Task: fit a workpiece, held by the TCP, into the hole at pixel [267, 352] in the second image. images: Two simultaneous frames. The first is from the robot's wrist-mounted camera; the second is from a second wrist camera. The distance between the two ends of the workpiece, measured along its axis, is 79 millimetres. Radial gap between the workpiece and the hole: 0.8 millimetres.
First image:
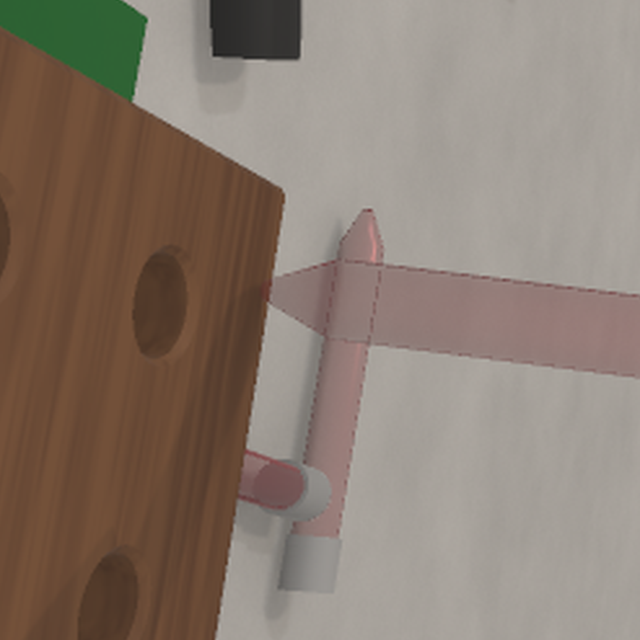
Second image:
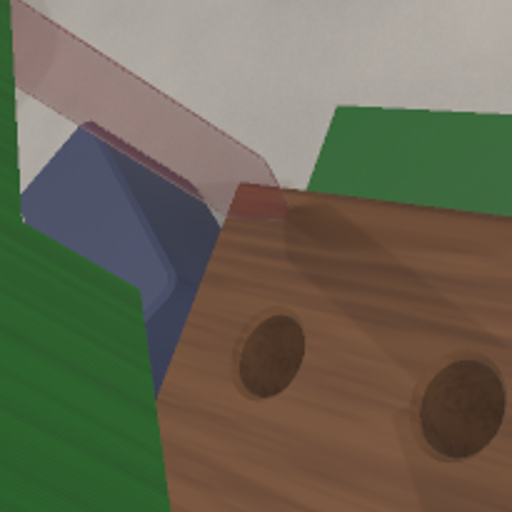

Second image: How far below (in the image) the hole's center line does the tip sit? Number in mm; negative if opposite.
-16.1
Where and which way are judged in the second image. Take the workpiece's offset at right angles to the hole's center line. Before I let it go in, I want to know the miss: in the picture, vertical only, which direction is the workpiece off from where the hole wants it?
Up
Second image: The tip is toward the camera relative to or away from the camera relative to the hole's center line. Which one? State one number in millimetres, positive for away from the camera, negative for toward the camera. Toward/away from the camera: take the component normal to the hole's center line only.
8.9
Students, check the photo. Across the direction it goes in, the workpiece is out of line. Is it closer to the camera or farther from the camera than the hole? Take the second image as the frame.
Farther
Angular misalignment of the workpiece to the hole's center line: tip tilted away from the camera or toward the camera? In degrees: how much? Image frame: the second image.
3° away
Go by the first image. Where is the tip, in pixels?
x=265, y=290
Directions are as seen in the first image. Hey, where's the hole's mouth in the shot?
x=167, y=306
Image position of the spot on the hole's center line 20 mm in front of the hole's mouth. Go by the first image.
x=370, y=320
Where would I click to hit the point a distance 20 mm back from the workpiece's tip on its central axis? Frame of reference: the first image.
x=444, y=312
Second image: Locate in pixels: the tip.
x=284, y=211
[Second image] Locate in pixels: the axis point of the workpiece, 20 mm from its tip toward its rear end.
x=176, y=143
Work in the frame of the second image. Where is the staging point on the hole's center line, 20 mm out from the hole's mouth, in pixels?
x=147, y=283
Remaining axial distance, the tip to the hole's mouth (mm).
0.8 mm
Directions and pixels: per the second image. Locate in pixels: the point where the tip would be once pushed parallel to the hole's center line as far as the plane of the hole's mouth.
x=288, y=214
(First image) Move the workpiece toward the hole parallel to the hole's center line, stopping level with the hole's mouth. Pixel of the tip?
x=258, y=289
